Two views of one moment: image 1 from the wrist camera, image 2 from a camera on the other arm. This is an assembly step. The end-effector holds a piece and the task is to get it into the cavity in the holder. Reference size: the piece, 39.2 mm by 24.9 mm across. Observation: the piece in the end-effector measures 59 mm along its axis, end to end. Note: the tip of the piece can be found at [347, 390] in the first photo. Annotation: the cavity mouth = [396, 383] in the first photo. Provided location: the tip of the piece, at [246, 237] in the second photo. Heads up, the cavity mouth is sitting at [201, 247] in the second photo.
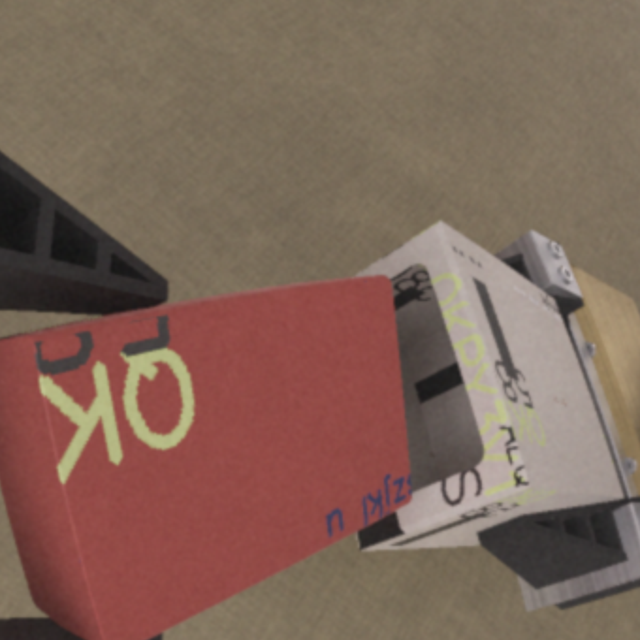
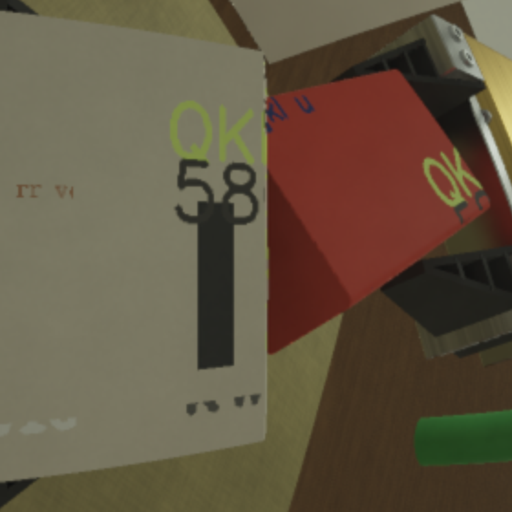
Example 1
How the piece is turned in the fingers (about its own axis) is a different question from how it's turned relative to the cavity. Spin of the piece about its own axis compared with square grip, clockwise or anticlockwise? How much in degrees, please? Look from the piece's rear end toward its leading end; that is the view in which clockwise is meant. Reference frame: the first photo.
7° clockwise
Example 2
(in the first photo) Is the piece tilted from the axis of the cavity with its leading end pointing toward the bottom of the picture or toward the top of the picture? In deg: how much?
21° up
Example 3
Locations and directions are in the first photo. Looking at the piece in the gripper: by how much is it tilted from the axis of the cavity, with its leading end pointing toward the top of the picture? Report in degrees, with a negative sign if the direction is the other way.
+21
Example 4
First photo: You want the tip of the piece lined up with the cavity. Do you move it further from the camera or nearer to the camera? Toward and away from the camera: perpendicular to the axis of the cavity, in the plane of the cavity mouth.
Nearer
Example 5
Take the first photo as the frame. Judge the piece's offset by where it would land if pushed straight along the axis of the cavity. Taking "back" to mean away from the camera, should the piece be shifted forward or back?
forward
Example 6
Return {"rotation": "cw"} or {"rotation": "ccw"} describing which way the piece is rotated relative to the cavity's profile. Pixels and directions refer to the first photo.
{"rotation": "cw"}
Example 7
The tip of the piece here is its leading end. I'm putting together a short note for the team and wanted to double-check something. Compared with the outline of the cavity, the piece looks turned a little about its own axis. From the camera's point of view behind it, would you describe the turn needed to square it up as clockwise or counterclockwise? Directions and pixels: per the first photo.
Counterclockwise
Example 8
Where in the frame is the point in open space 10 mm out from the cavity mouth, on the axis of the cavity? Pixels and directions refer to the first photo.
[363, 374]
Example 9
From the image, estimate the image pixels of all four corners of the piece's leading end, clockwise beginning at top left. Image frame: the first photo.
[285, 284], [391, 273], [413, 505], [311, 485]
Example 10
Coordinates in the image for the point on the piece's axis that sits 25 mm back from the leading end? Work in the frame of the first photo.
[237, 425]
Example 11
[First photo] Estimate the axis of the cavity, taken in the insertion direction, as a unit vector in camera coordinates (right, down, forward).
[0.66, 0.07, 0.75]
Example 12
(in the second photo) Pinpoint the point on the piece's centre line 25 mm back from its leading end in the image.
[329, 199]
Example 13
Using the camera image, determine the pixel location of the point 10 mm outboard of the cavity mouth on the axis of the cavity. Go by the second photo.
[253, 247]
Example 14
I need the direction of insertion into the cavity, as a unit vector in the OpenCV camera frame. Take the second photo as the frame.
[-0.86, -0.01, -0.51]
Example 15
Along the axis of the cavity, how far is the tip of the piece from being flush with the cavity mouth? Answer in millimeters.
11.0 mm
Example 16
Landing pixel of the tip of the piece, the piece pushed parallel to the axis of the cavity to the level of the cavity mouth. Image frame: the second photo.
[190, 236]
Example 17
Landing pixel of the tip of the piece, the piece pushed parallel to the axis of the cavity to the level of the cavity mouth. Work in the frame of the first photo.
[384, 399]
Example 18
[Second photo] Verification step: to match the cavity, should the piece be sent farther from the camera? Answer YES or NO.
NO
